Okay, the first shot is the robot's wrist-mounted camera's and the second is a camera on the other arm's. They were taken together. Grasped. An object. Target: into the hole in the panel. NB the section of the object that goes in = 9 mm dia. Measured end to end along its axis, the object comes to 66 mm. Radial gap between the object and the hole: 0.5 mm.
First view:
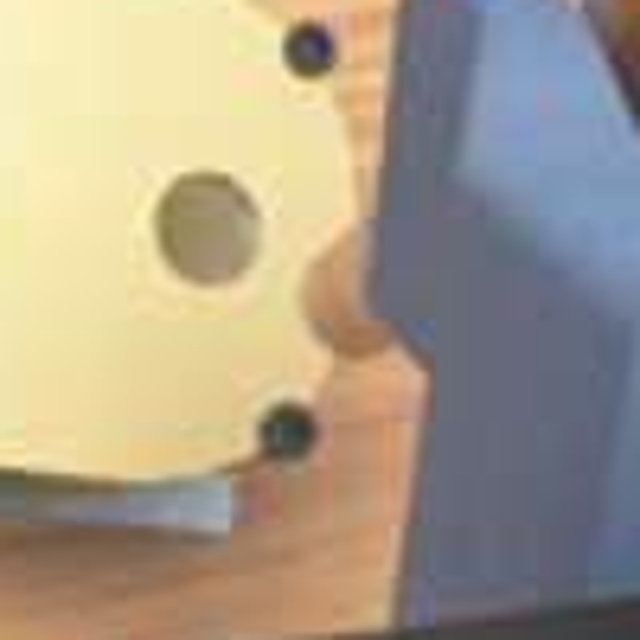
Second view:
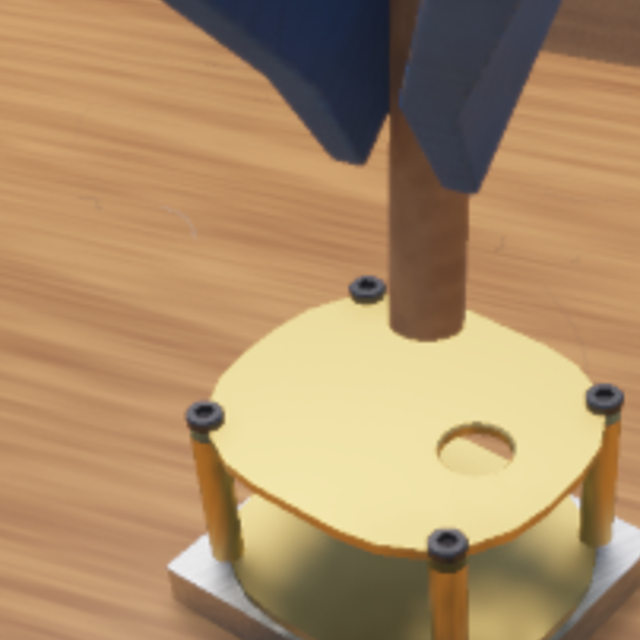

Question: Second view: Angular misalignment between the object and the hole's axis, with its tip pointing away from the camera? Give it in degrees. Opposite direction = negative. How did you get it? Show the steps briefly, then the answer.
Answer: If it were straight, the object would be seen about 53° from end-on
It's seen about 61° from end-on
Its rear end leans 61 - 53 = 8° away from the camera, so its tip points towards the camera
=> -8
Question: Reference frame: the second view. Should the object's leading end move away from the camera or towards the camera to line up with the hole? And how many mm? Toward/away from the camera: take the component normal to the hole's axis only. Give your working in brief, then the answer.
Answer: The second view: tip at (426, 322), hole at (476, 448)
The first view: tip at (353, 302), hole at (210, 228)
Let g be the gap along the axis, d the offset away from the second view's camera, and s the offset to the right in the second view
s ≈ -5.8 mm
In the second view it looks 14.6 mm out along the axis: 0.75 g + 0.66 d + 0.01 s = 14.6
In the first view it looks 9.9 mm across the axis (down is positive): -0.99 d - 0.11 s = 9.9
Solving: g = 27.8 mm, d = -9.4 mm
=> 9.4 mm away
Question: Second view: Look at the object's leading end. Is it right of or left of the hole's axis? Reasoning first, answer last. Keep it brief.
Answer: Tip at (426, 322), hole at (476, 448)
Gap along the axis ≈ 27.9 mm
Pushed straight in, it lands at (433, 498)
Its miss has a component of 44.3 px left
Scale that way ≈ 7.66 px/mm
Offset = 44.3 / 7.66 = 5.8 mm
=> Left
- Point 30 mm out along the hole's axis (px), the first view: (356, 152)
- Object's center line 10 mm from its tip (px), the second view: (428, 243)
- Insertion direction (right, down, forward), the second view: [0.04, 0.65, 0.76]
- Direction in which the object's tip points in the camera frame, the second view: [-0.01, 0.76, 0.65]
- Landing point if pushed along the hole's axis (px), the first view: (215, 353)
